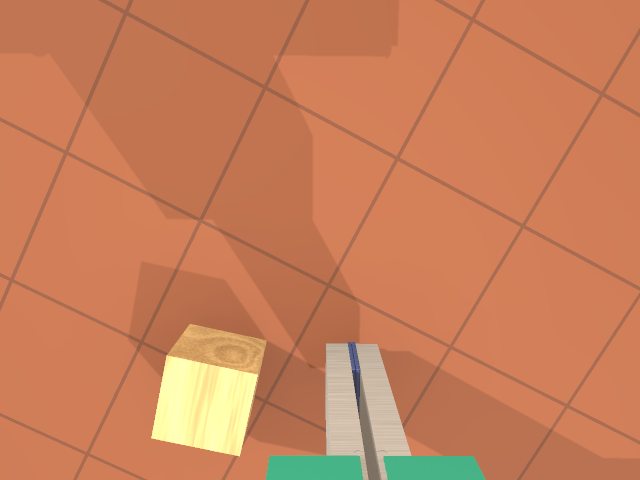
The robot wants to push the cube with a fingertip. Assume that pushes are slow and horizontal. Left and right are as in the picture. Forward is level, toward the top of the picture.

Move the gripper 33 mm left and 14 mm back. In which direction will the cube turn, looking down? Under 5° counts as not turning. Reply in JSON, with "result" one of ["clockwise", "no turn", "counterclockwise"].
{"result": "clockwise"}

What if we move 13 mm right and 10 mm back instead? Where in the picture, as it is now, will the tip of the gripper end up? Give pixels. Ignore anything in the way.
[394, 405]
